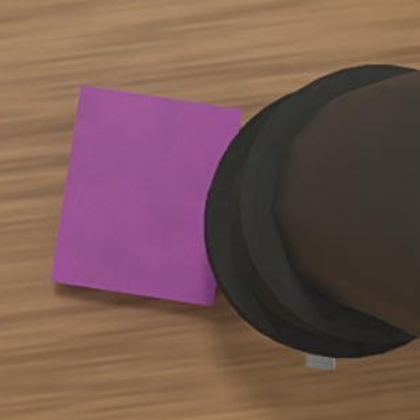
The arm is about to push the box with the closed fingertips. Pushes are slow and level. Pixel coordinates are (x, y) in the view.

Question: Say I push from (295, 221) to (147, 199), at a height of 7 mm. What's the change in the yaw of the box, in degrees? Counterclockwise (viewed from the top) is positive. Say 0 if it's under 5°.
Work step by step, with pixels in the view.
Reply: In the view, it goes mostly left.
The center of mass is at (146, 197).
The push's line passes through the center of mass.
Pushing left, through the center of mass, slides it with almost no turn.
Answer: 0
